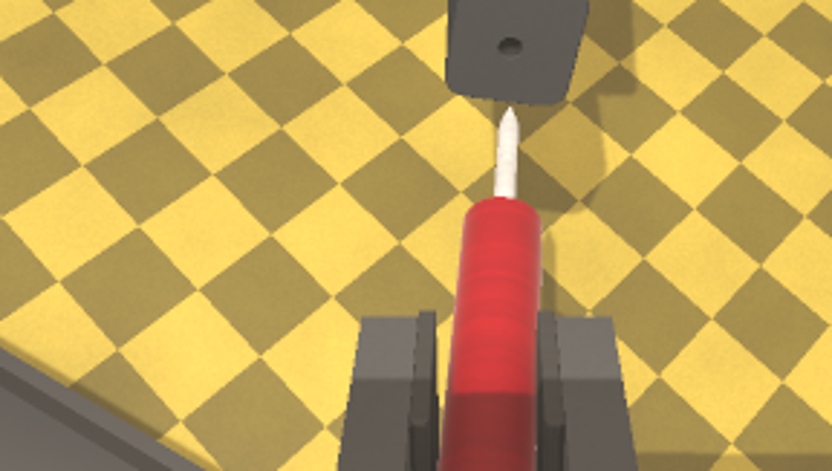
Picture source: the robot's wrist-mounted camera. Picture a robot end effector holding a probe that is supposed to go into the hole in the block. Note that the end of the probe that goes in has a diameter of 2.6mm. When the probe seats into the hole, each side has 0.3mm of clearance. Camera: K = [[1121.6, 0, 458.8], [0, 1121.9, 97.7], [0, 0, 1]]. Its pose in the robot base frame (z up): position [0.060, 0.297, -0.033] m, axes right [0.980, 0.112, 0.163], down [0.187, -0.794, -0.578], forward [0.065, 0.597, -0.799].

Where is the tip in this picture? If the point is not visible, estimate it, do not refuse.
(510, 107)

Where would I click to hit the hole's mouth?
(510, 48)

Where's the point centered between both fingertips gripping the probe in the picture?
(486, 402)

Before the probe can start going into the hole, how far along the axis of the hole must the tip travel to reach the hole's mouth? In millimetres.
7.9 mm

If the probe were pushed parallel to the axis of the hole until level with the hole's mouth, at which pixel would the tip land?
(509, 71)

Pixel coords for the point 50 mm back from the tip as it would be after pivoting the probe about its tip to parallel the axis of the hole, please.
(519, 428)

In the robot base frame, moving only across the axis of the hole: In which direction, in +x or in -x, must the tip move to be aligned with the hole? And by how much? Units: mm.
-x, 0.7 mm

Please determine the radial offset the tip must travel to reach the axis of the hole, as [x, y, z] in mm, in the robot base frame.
[-0.7, 1.0, 3.9]

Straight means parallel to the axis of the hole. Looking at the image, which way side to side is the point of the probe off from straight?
Right

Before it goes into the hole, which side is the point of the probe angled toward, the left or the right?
It's angled toward the right.

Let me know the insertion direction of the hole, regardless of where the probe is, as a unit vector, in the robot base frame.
[-0.05, 0.97, -0.26]

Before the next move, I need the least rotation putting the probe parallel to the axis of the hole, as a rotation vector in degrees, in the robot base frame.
[-1, 1, 3]

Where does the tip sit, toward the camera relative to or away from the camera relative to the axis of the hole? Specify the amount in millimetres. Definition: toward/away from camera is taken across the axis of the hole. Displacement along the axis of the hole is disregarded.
Away, 4.1 mm

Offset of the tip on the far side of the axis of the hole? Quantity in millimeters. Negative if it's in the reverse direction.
4.1
